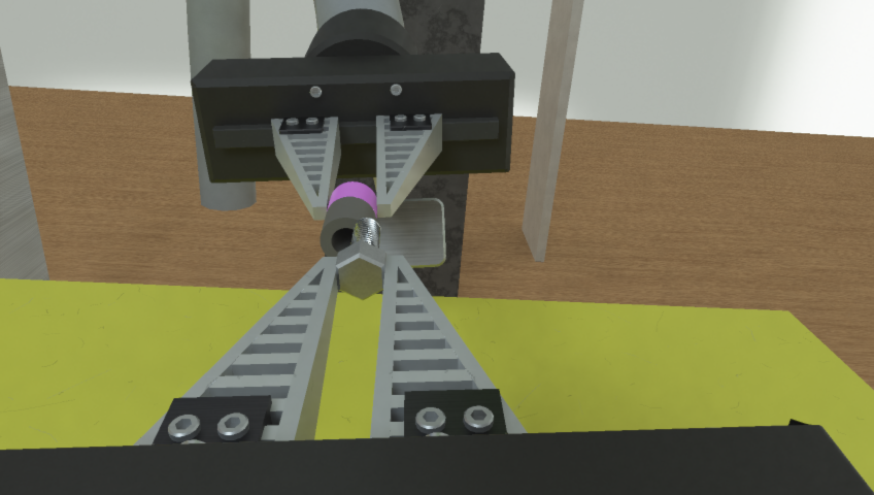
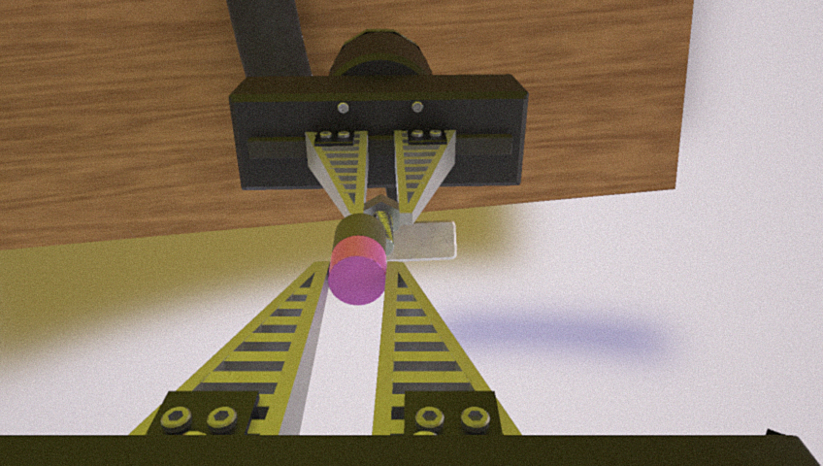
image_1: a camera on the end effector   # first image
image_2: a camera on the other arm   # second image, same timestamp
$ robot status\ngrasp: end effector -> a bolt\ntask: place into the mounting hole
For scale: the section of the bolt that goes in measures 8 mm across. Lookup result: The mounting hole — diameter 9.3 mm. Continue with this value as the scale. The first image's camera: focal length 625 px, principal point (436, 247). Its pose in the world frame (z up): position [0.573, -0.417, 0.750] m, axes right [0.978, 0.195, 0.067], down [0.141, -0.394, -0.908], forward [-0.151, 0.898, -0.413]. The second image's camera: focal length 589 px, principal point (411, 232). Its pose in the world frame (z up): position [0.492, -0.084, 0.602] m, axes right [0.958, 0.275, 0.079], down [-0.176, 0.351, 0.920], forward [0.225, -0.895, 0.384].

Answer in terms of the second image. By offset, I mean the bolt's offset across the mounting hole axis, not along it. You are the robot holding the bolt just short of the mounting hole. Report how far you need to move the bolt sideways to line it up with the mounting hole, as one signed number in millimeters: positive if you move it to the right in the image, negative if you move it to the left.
-6.9 mm
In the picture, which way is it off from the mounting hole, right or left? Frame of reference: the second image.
right
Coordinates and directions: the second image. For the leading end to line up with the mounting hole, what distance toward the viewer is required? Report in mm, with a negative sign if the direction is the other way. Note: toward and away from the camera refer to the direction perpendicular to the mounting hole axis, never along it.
+4.7
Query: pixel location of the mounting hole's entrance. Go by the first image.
(346, 241)
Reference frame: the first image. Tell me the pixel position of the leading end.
(367, 228)
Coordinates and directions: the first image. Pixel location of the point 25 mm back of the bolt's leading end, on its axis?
(361, 273)
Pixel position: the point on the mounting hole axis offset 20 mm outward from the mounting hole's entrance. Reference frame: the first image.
(340, 276)
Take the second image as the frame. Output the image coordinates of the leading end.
(381, 247)
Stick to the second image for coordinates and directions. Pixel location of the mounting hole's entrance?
(360, 236)
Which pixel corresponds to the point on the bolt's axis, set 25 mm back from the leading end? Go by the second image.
(381, 214)
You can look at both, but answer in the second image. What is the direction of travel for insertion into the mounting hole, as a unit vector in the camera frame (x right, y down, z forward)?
[0.05, 0.45, -0.89]
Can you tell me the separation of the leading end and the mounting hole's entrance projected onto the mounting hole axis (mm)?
1.7 mm
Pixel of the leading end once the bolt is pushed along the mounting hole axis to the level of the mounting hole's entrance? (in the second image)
(381, 249)
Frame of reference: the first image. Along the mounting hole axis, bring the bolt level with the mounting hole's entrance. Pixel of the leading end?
(367, 226)
